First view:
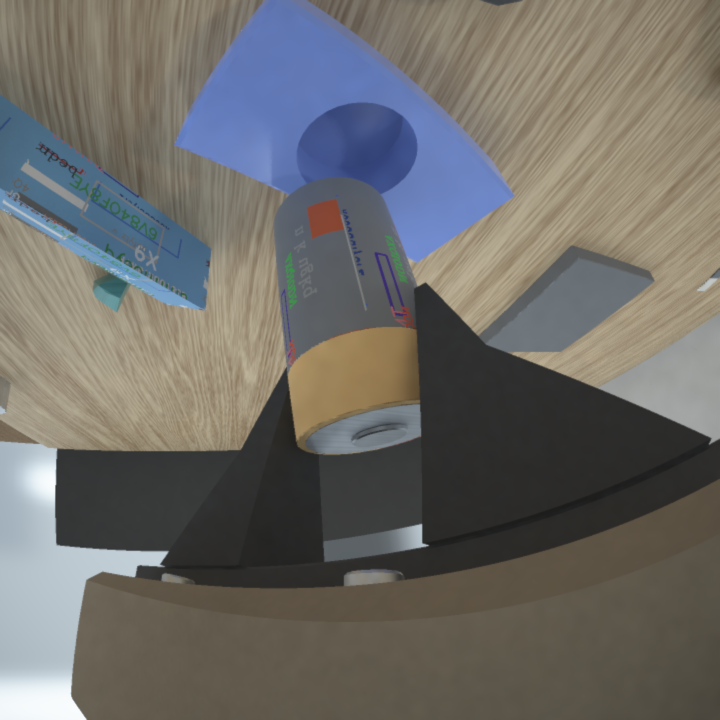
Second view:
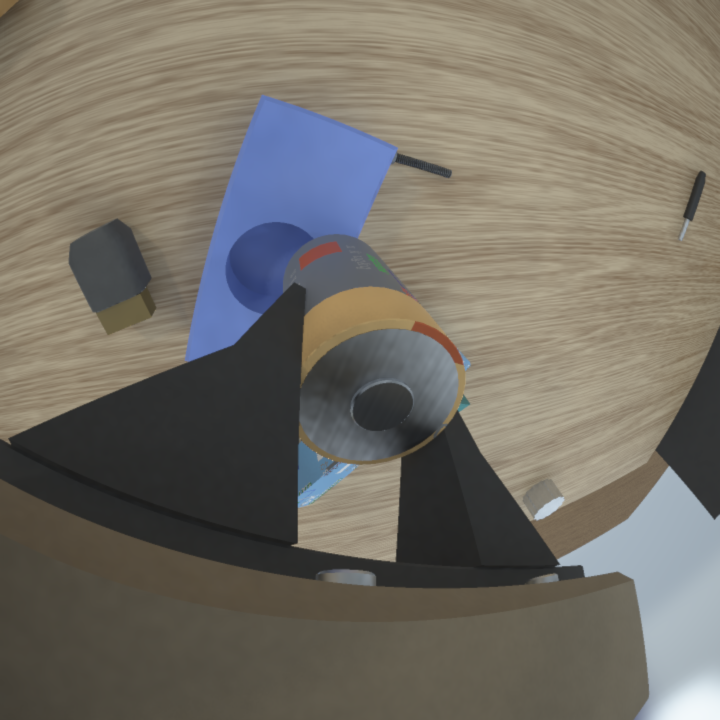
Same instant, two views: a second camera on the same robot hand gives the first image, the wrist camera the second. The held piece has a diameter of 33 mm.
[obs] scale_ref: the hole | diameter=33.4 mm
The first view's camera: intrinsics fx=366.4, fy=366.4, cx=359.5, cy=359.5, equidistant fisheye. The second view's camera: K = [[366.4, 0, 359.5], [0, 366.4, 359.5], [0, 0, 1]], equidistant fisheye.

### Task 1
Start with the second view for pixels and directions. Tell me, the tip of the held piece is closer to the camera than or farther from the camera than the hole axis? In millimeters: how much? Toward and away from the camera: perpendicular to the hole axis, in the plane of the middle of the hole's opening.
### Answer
7.2 mm farther
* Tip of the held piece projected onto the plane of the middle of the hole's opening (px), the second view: [329, 273]
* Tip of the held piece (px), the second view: [334, 283]
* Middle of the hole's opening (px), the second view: [274, 270]
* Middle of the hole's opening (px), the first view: [358, 155]
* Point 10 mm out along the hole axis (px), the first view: [363, 176]

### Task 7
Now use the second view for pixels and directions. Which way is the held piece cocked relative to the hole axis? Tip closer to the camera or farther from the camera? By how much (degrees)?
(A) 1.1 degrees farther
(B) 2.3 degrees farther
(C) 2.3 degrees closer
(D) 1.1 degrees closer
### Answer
B

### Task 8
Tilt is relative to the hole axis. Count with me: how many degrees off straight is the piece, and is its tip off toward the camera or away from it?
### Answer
2.3 degrees, away from the camera.
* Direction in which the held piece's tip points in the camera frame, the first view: [-0.20, -0.88, 0.44]
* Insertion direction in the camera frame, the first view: [-0.15, -0.90, 0.41]

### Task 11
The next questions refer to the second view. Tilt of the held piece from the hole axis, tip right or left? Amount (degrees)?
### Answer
2.4 degrees right

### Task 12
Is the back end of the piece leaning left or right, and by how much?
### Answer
Left, 2.4°
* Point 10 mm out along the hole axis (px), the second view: [276, 281]
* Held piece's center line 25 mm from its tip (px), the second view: [347, 316]
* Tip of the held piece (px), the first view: [331, 223]
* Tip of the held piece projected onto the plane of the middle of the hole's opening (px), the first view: [328, 202]
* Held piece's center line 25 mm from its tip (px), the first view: [346, 290]
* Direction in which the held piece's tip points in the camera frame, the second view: [-0.20, -0.53, 0.83]

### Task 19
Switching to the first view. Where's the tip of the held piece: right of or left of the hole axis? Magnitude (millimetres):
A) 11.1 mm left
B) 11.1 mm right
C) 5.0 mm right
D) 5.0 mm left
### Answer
A

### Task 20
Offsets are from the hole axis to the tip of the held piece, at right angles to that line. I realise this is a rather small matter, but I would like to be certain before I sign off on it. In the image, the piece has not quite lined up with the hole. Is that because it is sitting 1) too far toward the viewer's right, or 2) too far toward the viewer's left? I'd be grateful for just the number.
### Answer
2
